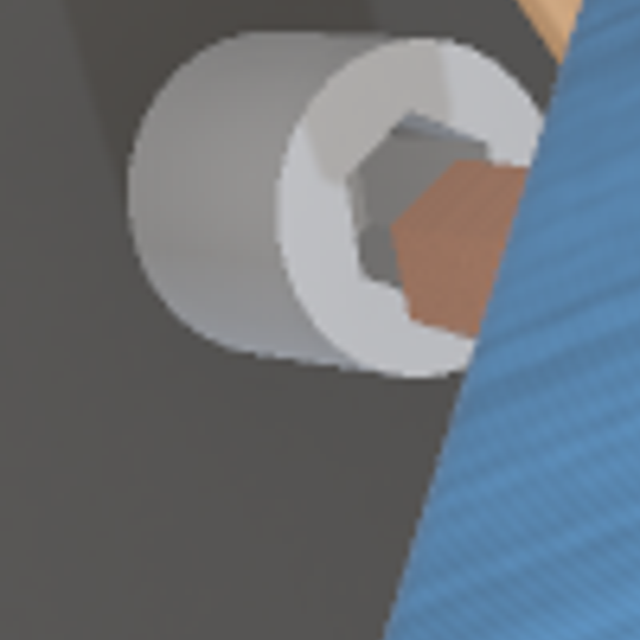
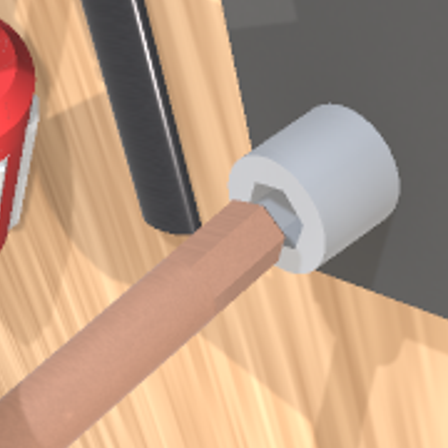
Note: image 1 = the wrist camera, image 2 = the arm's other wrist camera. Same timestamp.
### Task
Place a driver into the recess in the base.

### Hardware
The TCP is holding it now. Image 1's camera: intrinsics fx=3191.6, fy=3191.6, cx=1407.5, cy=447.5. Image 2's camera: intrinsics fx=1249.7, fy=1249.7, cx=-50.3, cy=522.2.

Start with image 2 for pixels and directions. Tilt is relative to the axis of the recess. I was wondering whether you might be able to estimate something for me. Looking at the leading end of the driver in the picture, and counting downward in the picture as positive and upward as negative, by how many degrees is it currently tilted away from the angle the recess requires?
-5.2°

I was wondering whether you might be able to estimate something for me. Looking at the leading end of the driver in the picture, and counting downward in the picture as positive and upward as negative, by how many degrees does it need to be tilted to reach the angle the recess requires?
+5.2°
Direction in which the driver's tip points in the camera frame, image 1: [-0.74, -0.12, 0.66]
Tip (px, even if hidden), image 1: [467, 251]
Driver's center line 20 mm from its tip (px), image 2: [110, 356]

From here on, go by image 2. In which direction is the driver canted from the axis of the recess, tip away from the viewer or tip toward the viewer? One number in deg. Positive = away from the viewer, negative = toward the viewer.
1.7
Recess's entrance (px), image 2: [275, 215]
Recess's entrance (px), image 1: [426, 208]

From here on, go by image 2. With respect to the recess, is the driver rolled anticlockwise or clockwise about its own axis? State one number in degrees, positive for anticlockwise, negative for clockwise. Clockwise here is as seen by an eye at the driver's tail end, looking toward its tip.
2.0
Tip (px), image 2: [259, 227]
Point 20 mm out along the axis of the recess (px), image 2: [115, 328]
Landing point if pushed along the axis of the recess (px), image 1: [418, 246]
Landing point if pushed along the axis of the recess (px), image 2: [282, 211]

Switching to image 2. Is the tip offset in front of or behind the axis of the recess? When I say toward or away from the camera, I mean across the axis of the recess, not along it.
In front

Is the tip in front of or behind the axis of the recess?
In front

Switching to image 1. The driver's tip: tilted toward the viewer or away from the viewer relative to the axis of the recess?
Away

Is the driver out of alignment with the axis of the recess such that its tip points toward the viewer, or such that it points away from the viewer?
Away
